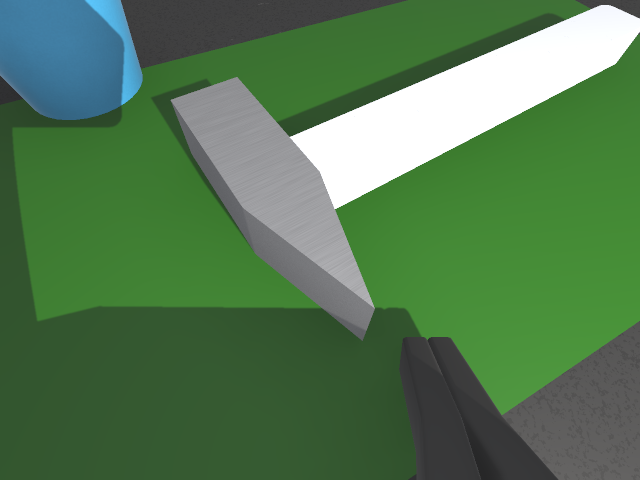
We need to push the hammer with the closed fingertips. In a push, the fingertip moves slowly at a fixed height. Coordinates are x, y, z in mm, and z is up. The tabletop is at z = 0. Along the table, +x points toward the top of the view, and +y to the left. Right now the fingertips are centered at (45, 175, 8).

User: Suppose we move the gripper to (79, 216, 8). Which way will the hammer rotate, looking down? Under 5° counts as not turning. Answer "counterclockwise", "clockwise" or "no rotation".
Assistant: clockwise

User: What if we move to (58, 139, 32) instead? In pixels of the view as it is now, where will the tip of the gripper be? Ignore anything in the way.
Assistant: (575, 285)

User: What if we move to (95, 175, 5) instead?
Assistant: (402, 228)

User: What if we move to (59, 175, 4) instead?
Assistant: (415, 316)
